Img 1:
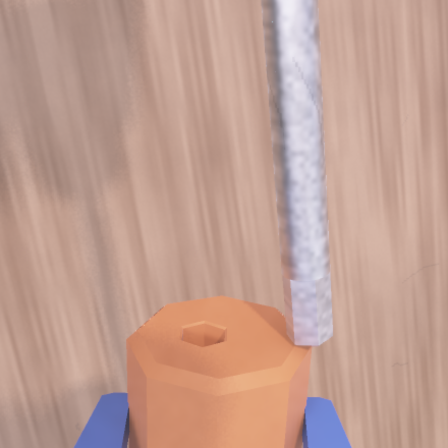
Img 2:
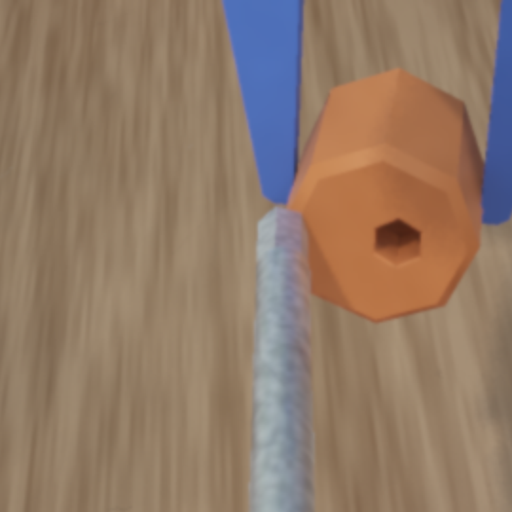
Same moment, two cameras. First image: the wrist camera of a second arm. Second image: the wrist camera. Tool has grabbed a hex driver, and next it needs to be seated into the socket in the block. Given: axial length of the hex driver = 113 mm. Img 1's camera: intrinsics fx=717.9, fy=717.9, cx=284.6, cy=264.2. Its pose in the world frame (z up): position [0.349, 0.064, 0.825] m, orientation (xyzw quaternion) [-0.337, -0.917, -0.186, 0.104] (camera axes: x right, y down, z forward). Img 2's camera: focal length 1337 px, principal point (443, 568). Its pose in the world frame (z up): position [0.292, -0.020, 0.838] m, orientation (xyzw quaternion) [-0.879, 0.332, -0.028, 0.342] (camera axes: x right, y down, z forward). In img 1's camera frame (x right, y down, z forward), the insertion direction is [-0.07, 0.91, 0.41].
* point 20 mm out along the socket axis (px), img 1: (207, 194)
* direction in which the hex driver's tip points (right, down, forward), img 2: [-0.08, -0.70, 0.71]
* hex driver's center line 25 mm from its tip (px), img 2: (282, 341)
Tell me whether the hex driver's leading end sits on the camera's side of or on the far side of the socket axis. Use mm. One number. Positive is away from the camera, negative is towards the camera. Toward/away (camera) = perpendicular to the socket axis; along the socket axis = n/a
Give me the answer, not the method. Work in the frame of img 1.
-0.2
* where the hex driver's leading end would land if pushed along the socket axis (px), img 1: (309, 340)
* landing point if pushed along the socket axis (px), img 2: (283, 225)
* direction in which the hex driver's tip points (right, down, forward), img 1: [0.07, 0.91, 0.40]
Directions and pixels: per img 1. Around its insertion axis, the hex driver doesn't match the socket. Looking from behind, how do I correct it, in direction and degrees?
Clockwise by 16°
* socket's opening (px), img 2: (397, 243)
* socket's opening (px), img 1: (203, 333)
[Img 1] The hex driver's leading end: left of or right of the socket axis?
right
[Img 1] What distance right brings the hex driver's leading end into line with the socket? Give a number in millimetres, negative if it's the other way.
-14.5
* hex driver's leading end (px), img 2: (283, 227)
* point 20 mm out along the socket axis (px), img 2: (384, 329)
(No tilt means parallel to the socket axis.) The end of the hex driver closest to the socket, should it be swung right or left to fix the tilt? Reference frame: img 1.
It should be swung left.
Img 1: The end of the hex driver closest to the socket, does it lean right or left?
It leans right.
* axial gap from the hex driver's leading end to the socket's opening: 0.5 mm
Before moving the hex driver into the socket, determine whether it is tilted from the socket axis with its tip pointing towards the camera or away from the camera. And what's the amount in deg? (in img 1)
1 degree towards
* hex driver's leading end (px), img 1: (309, 337)
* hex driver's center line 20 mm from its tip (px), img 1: (301, 198)
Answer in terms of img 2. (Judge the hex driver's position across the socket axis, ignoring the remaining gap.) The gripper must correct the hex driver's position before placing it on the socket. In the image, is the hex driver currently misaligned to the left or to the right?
To the left
